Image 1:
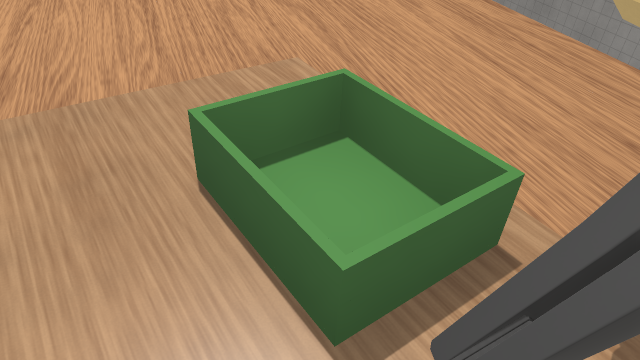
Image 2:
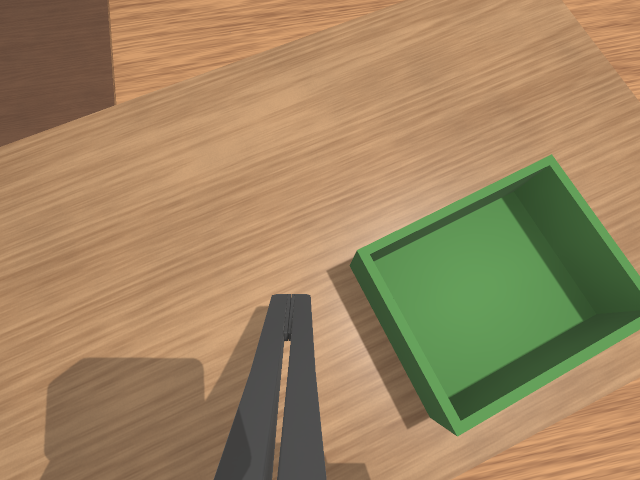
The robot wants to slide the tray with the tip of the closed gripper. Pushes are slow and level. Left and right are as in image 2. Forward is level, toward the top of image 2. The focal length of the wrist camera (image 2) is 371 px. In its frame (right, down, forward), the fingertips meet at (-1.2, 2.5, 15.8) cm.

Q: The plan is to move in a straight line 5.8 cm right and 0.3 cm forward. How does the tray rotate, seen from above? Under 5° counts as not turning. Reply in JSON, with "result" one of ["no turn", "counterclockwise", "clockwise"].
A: {"result": "no turn"}
